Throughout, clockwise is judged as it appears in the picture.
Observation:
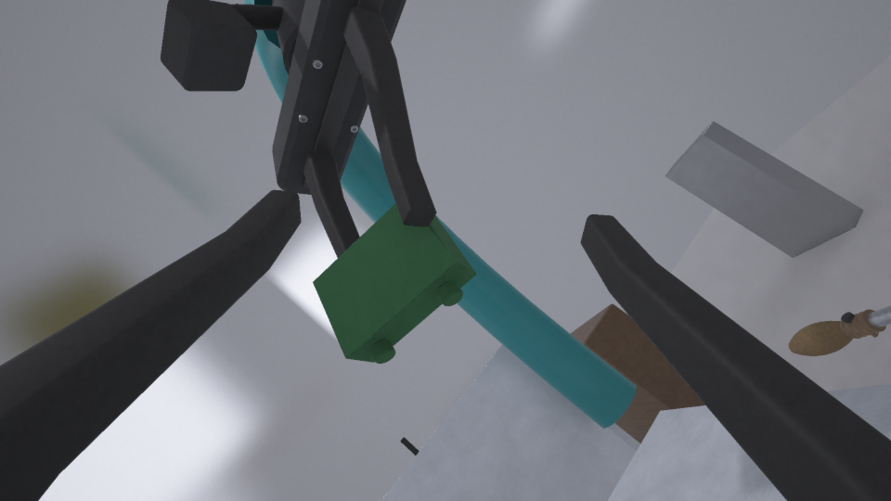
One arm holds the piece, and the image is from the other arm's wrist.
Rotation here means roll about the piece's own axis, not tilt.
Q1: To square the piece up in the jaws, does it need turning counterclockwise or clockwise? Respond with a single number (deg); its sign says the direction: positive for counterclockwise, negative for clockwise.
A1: 30.3
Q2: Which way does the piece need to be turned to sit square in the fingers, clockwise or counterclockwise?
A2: counterclockwise
